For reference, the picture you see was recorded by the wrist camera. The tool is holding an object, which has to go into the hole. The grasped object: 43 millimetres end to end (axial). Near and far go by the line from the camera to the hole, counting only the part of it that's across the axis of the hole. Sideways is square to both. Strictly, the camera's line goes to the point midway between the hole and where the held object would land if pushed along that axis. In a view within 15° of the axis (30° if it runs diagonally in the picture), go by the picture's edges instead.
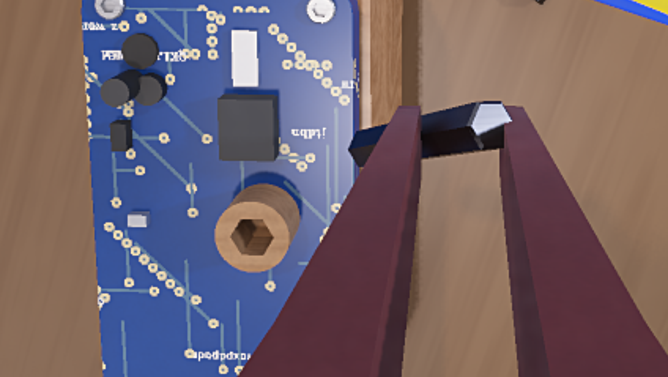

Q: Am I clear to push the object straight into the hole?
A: Not yet. Tilt the object's rear end 15° left and 32° away from the camera, pivoting on its tip. Move the object 9.6 mm left and 24.1 mm away from the camera. Then guide it straight in.
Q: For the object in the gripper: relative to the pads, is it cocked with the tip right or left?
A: Left
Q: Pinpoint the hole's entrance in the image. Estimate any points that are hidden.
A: (252, 237)
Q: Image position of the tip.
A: (366, 148)
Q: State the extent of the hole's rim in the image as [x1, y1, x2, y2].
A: [231, 218, 272, 255]
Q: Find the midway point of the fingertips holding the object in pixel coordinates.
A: (460, 138)
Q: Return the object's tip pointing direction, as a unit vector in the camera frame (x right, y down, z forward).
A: [-0.45, 0.17, 0.88]
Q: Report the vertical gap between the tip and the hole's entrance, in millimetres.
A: 1.7 mm
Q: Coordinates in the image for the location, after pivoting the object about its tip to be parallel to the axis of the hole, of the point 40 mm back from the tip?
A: (325, 244)
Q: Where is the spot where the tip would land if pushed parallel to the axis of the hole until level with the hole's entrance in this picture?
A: (367, 145)
